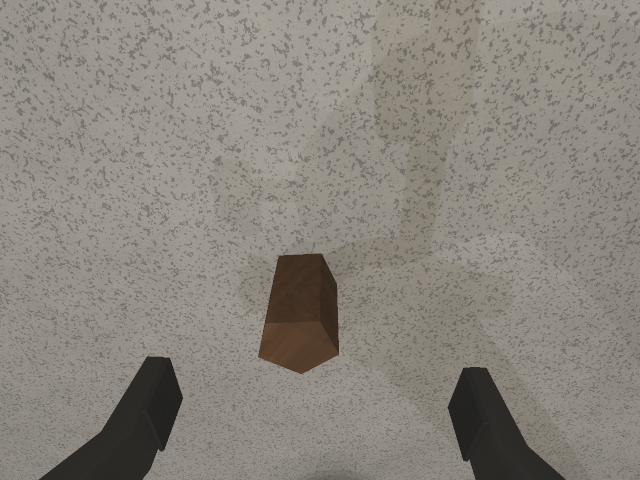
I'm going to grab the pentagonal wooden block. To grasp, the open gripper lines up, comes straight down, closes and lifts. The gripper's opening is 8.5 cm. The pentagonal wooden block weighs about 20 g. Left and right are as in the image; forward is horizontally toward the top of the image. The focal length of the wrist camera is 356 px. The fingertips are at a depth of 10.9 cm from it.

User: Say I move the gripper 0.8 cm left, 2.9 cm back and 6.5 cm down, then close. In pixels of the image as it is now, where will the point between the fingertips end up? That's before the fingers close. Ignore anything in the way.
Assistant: [304, 302]

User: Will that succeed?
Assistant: Yes.
